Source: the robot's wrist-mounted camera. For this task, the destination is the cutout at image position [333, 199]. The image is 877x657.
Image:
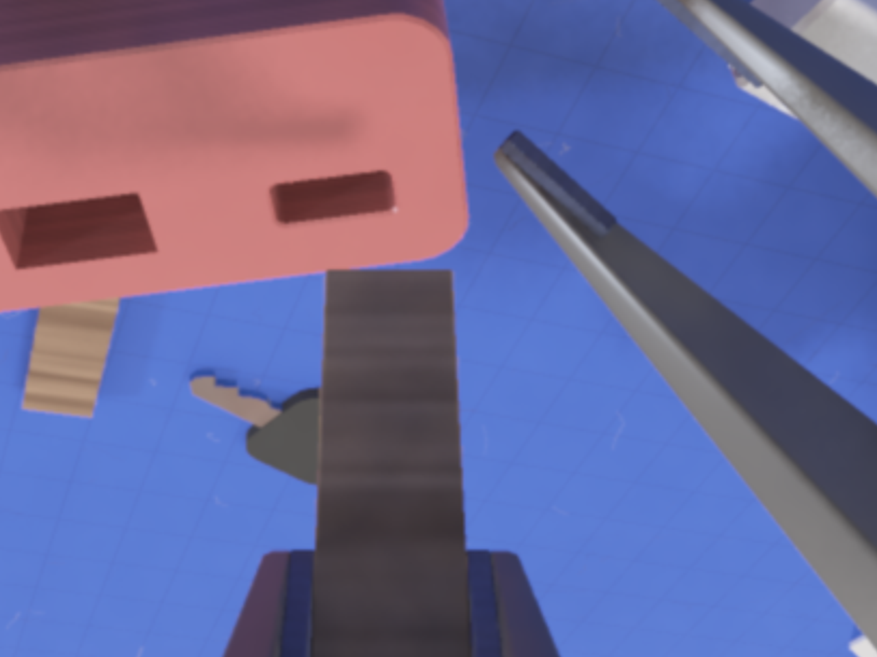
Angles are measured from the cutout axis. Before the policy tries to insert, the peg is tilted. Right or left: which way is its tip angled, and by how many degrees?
Right, 4 degrees
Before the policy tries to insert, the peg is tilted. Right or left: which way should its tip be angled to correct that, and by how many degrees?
Left, 4 degrees
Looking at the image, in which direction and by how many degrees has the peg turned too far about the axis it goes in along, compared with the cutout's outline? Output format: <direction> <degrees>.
clockwise 6
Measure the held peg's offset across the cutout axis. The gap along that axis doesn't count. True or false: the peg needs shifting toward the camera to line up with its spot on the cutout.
False
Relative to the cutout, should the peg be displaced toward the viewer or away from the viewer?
Away from the viewer
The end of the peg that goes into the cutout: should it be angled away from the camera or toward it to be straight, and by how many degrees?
Away from the camera, 3°
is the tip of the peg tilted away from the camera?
no
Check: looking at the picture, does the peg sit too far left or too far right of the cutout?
Too far right
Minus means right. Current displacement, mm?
-6 mm
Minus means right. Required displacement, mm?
6 mm
